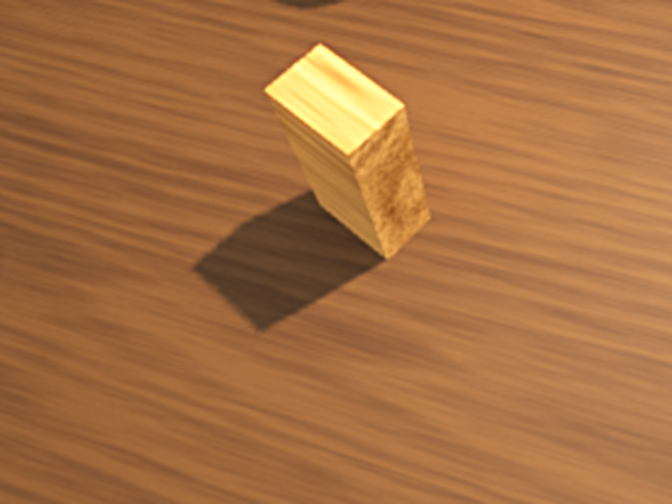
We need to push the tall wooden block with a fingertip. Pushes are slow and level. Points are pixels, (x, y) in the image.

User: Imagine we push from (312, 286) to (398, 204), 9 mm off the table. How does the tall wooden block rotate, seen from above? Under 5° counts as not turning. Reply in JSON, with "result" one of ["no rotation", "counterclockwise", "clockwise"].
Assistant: {"result": "counterclockwise"}
